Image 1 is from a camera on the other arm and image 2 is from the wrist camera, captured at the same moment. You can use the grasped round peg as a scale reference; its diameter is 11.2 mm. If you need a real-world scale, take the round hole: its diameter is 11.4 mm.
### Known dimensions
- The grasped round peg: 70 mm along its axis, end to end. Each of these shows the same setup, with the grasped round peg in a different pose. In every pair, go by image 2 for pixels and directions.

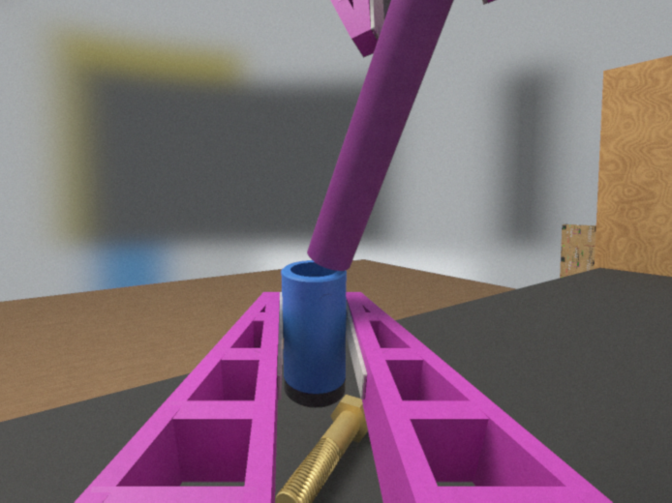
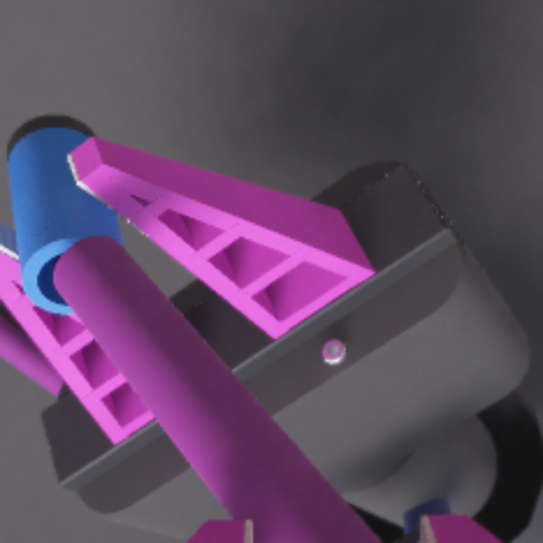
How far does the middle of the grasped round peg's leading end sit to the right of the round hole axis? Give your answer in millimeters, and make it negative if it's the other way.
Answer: 2.1
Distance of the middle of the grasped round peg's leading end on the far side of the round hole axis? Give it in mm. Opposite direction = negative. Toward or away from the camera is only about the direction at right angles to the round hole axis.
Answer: -3.8
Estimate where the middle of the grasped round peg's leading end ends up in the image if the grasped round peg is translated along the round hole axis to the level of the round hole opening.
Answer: (87, 258)

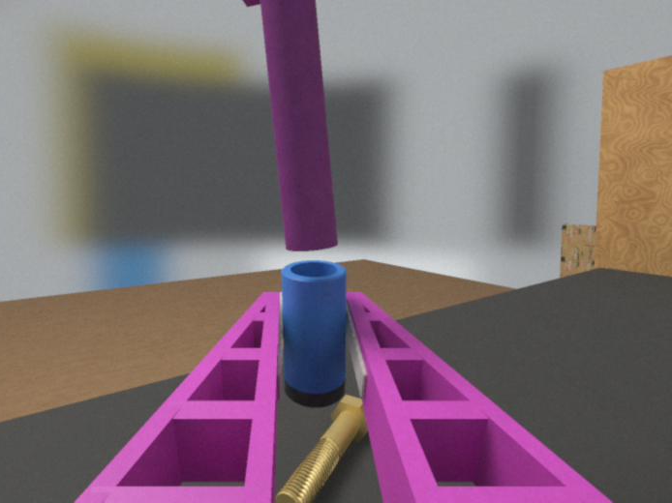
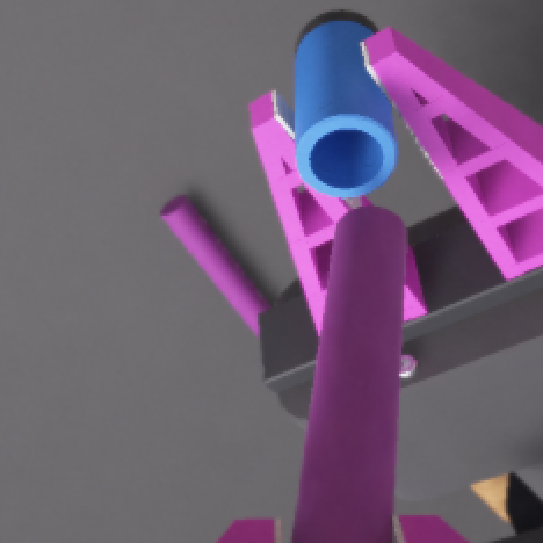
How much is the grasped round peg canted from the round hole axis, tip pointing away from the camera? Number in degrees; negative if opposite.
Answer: 3
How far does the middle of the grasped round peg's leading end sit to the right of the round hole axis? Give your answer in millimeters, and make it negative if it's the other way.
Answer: 2.9
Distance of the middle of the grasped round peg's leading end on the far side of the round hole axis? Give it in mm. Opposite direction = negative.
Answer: 8.6
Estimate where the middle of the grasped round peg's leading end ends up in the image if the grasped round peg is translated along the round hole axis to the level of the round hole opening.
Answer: (367, 201)

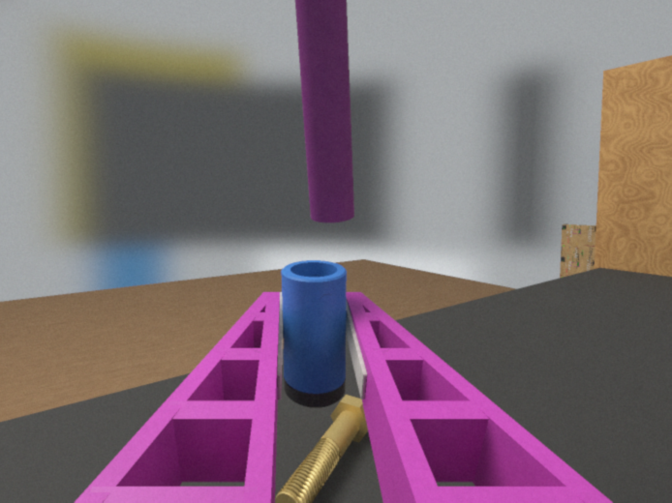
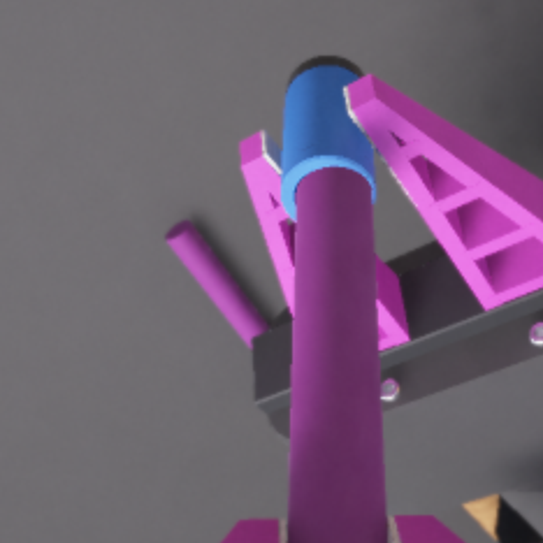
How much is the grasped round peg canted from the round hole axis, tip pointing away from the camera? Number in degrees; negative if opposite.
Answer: -8
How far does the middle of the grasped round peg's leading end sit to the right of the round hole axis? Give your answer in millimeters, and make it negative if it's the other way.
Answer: 1.0
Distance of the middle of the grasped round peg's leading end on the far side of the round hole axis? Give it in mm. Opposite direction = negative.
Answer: -9.4
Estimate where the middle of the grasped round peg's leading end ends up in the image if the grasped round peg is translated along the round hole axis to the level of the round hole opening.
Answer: (333, 148)
